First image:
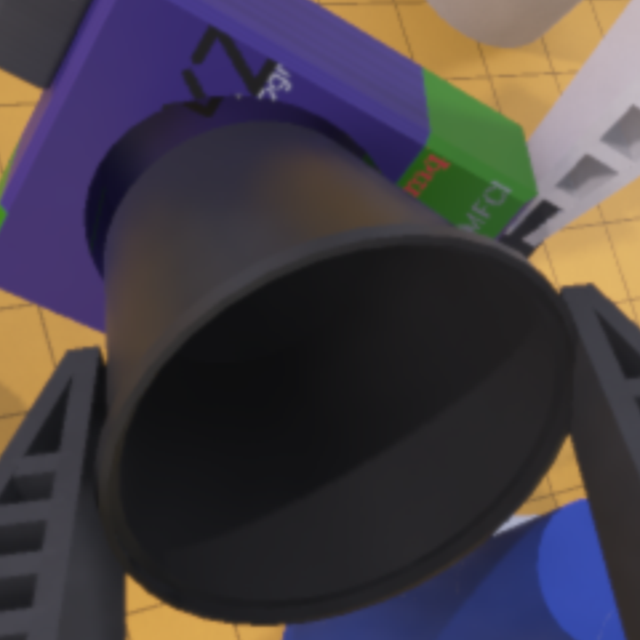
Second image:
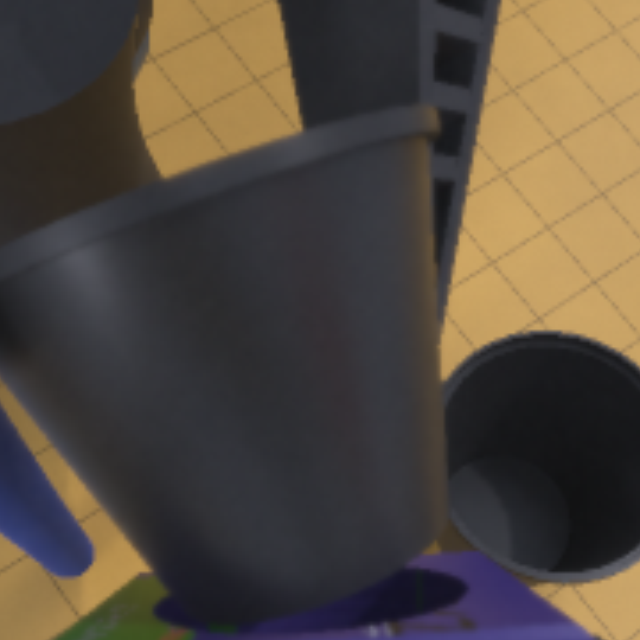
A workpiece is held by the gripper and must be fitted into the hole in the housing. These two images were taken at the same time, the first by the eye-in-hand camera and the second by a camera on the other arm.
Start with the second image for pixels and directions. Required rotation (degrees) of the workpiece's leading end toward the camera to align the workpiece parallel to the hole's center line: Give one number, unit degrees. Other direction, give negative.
11
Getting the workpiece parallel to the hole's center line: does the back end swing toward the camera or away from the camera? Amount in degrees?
away, 11 degrees
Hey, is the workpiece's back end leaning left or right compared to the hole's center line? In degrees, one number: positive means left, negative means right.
16
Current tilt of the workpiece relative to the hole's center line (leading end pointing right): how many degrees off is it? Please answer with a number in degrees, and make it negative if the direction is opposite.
16
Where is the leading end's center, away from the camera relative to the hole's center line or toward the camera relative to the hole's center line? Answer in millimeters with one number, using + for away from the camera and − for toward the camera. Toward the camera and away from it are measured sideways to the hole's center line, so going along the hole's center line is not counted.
-2.3
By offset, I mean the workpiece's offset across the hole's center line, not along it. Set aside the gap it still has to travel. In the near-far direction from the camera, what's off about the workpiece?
It's too near the camera.
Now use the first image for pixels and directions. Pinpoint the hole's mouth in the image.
[242, 237]
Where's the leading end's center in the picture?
[245, 251]
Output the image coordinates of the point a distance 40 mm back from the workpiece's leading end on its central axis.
[351, 449]
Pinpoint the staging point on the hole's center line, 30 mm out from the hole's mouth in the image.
[232, 385]
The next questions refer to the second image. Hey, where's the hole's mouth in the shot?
[311, 592]
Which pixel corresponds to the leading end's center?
[312, 549]
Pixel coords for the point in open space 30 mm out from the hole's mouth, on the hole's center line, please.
[294, 362]
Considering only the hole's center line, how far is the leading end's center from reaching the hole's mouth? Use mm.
6.3 mm
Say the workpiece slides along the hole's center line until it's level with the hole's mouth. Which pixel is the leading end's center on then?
[316, 596]
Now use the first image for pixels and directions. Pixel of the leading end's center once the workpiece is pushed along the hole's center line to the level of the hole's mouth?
[246, 223]
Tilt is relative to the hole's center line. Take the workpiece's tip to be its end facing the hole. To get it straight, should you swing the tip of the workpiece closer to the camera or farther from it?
closer
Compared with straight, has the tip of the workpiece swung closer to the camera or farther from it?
farther
